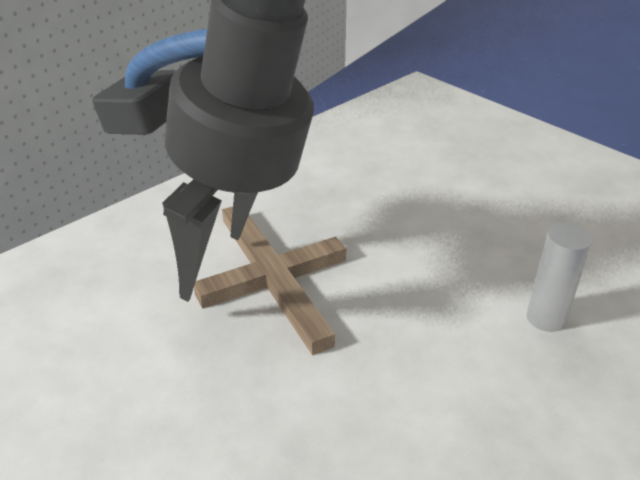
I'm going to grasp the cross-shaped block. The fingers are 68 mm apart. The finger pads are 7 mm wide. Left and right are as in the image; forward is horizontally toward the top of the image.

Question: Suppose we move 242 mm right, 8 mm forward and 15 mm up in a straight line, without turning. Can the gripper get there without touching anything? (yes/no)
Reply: no
